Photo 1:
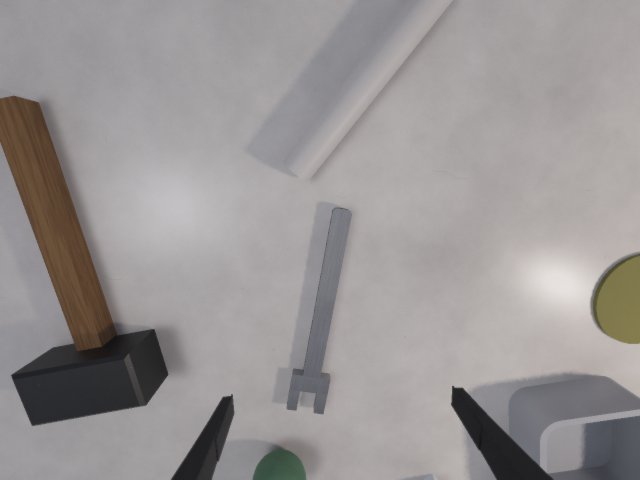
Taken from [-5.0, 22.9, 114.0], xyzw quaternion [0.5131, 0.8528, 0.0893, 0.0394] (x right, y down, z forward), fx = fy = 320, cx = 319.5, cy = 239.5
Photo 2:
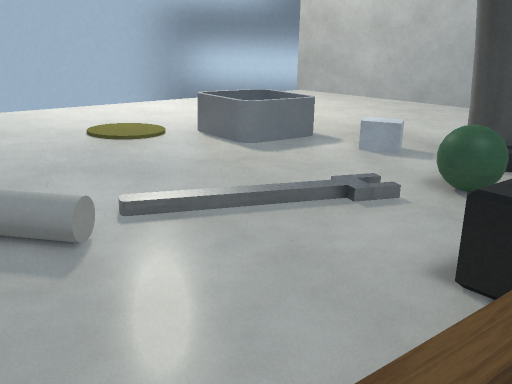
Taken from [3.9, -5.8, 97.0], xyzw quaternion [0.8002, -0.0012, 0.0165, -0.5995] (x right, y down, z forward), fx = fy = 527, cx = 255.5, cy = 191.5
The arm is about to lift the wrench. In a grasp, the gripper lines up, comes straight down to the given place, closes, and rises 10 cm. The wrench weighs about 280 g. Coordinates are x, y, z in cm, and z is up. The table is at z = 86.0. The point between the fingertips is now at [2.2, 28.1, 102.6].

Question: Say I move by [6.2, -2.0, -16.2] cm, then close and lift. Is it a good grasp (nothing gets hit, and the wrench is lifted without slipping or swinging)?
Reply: No.

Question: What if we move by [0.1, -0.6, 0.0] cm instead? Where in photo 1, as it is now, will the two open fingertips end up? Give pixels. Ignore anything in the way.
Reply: [219, 398] and [438, 390]

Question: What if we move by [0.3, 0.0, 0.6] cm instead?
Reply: [226, 420] and [454, 411]

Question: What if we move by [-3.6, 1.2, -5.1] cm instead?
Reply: [305, 295] and [466, 289]

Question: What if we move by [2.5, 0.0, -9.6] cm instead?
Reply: [250, 338] and [374, 333]

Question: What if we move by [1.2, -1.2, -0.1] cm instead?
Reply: [193, 414] and [410, 405]

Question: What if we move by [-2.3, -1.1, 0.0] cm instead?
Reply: [234, 345] and [460, 337]

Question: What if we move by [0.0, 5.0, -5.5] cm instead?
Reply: [334, 372] and [482, 367]

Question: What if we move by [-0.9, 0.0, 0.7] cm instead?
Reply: [239, 398] and [471, 389]
